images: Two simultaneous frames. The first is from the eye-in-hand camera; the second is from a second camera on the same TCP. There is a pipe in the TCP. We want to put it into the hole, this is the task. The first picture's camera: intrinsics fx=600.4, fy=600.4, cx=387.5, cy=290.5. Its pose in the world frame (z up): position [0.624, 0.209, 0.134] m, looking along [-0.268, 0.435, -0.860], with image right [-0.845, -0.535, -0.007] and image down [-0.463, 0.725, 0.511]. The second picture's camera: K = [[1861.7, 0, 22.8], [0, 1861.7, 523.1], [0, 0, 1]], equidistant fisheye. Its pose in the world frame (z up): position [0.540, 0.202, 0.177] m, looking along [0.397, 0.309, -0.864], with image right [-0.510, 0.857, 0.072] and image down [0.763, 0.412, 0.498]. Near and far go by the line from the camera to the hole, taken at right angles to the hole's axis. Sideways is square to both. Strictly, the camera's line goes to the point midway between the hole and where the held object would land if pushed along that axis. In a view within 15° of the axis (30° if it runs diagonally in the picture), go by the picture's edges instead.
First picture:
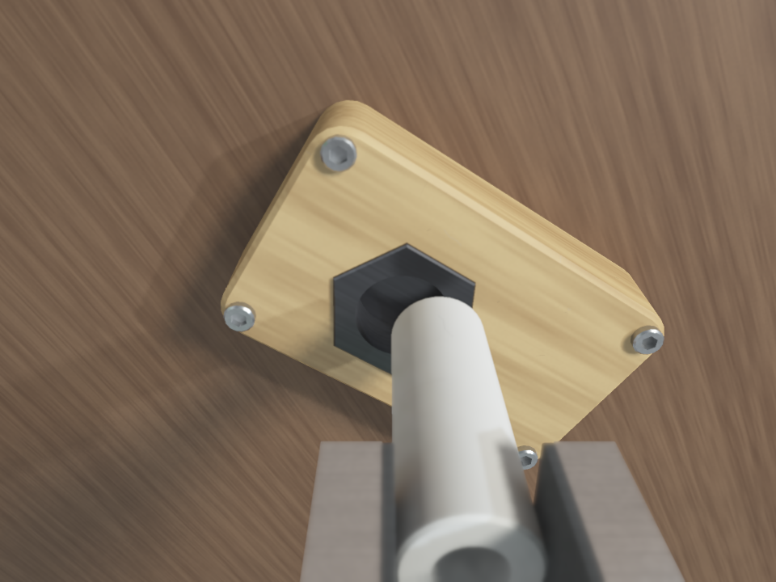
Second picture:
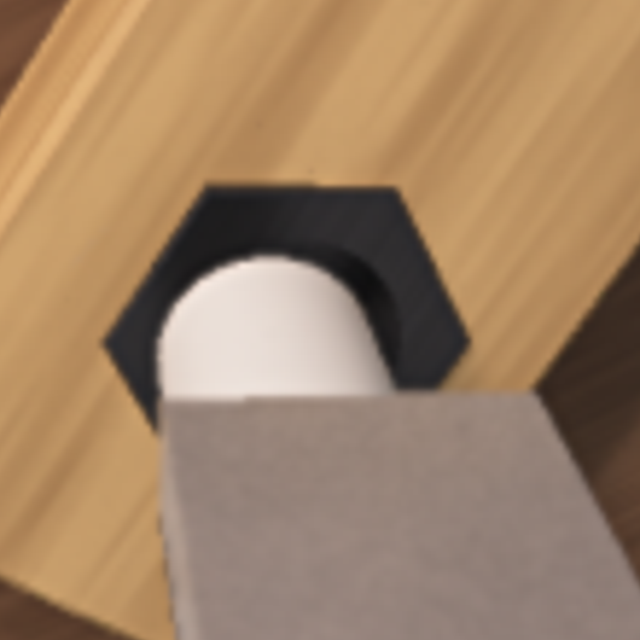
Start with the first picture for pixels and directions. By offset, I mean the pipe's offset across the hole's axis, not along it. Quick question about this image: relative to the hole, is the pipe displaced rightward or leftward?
It's displaced rightward.

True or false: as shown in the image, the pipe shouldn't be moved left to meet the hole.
False

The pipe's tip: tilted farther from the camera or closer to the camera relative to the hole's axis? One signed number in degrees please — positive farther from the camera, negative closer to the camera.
4

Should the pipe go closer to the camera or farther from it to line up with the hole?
Farther

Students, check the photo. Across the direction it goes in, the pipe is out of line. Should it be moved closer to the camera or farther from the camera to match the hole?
Farther
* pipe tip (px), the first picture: (437, 338)
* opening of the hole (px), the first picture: (402, 317)
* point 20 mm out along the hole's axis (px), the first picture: (403, 374)
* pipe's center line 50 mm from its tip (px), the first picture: (468, 557)
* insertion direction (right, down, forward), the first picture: [0.01, -0.51, 0.86]
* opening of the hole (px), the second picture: (292, 345)
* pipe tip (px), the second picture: (265, 358)
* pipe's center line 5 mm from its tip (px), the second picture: (272, 384)
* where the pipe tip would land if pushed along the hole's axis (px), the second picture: (231, 283)
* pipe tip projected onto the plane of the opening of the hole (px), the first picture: (432, 294)

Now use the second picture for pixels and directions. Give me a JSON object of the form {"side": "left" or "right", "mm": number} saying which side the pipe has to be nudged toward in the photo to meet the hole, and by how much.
{"side": "right", "mm": 2.6}

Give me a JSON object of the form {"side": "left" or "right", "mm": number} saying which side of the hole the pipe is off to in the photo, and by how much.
{"side": "left", "mm": 2.6}
